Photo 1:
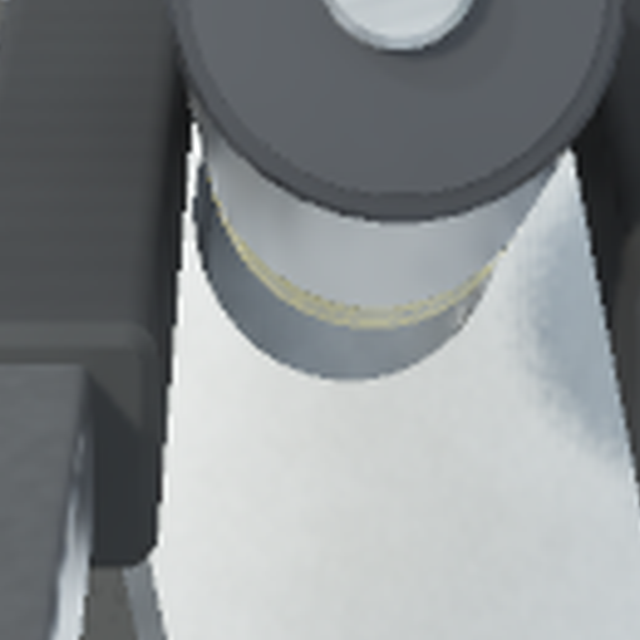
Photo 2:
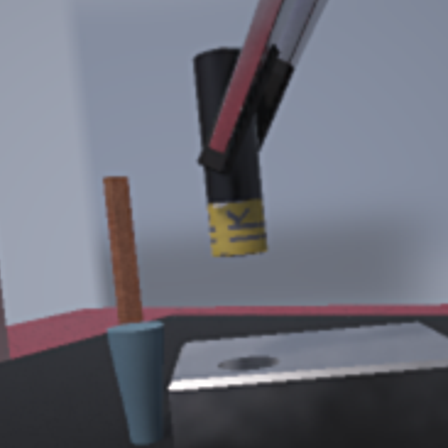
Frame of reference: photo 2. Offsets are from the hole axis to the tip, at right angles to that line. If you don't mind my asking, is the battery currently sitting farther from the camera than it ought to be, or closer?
farther

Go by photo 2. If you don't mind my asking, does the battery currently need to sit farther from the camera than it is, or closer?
closer
